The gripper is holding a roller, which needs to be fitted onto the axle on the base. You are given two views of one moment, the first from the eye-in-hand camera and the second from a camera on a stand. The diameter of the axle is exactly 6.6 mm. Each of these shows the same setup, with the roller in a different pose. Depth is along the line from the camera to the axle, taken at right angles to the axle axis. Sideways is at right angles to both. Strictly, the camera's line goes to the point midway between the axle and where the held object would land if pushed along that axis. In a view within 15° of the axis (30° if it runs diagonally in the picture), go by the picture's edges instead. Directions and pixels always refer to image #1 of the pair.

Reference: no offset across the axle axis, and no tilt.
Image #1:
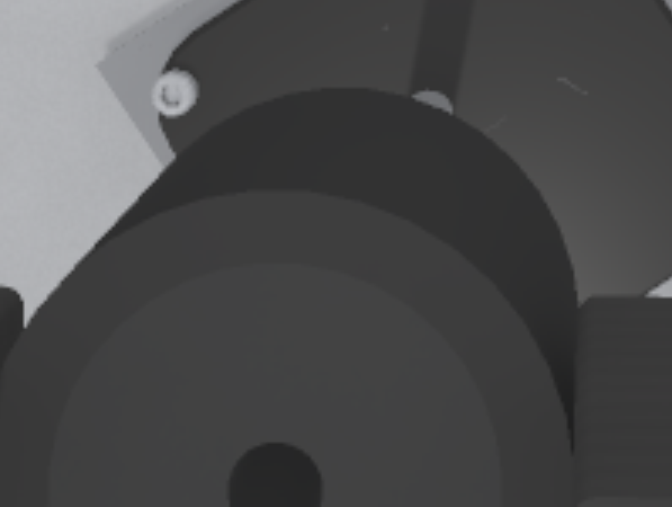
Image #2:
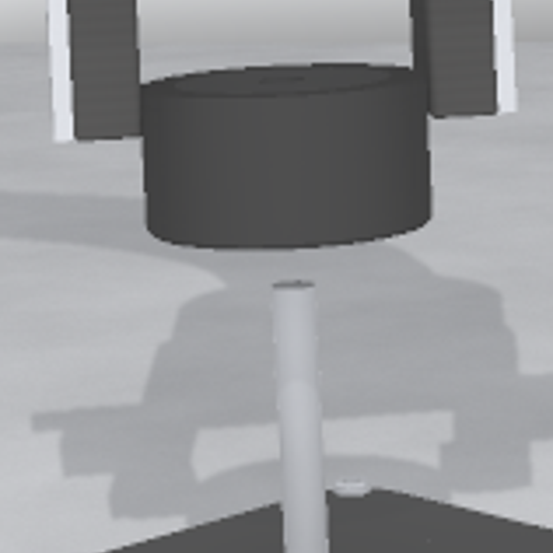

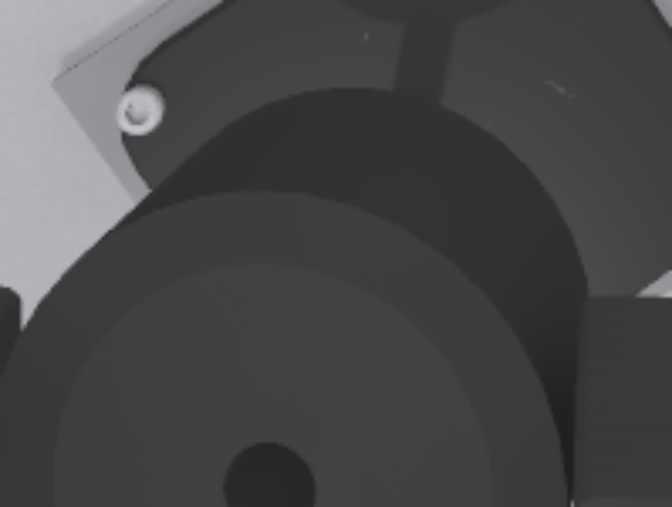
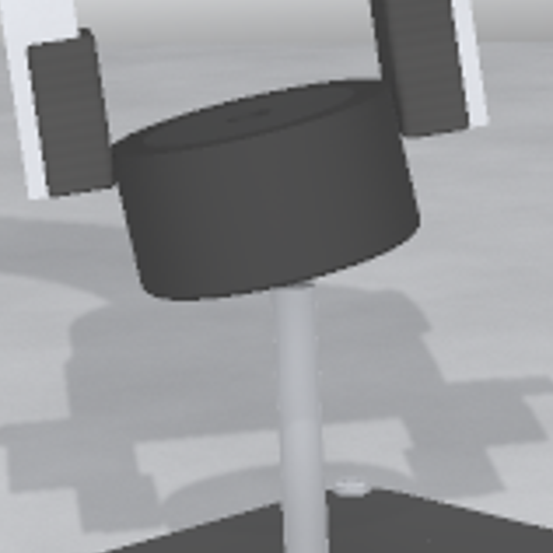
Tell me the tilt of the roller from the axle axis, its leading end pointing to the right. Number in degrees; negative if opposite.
10
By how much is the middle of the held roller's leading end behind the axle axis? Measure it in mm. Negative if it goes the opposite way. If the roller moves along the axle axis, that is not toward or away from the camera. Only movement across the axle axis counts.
0.6
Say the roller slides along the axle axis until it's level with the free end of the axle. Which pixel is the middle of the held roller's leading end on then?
(365, 293)
